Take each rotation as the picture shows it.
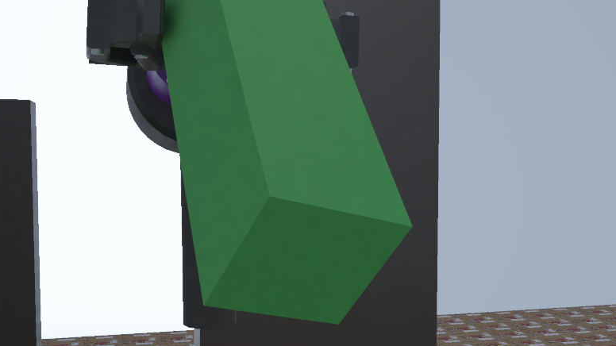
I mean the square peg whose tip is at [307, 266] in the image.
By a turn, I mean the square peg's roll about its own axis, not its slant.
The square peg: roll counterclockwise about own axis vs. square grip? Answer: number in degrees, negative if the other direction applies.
-17

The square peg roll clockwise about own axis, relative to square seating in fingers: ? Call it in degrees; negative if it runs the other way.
17

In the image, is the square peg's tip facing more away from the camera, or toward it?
toward
